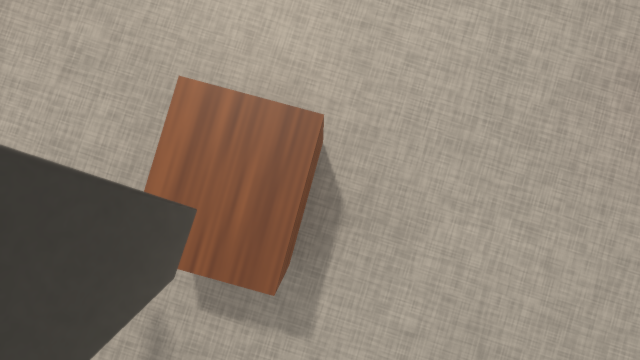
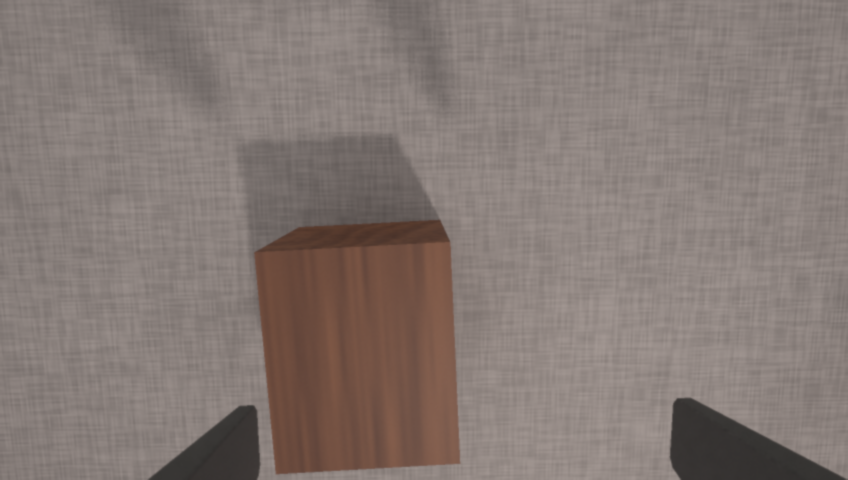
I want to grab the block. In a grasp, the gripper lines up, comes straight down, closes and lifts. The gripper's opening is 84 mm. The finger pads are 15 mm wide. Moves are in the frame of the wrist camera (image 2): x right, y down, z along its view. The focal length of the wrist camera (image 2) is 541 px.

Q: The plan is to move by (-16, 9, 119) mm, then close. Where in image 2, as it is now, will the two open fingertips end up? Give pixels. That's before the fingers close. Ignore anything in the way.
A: (308, 356) and (506, 353)

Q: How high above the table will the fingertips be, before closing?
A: 26 mm

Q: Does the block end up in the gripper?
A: No.
